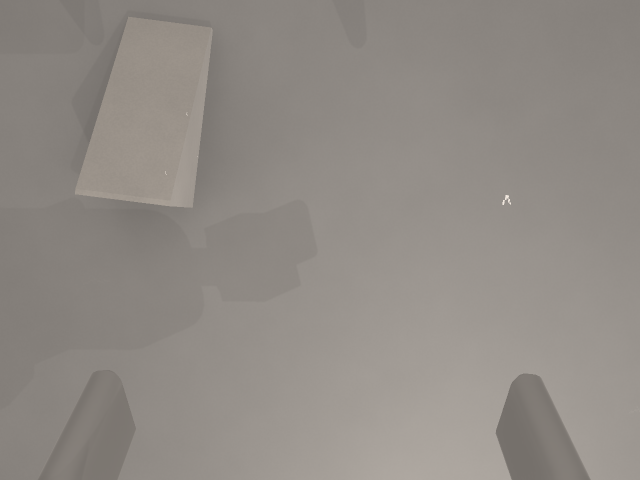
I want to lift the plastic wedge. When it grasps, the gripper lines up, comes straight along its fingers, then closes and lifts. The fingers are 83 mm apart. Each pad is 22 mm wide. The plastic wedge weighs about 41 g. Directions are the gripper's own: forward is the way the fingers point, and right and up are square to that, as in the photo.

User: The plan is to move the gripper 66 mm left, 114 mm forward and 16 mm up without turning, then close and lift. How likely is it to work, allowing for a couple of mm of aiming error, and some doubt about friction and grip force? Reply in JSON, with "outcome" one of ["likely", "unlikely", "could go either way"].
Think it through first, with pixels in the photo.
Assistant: Open fingertips: (51, 139) and (258, 142)
Their height above the table: 10 mm
Way in: clear.
The fingers overlap it by 32 mm from their tips.
Width at the pads: 35 mm
Once gripped, the pads press on it head-on.
Weight: about 41 g
Center of mass: (150, 134)
The pads can hold that.
Answer: {"outcome": "likely"}
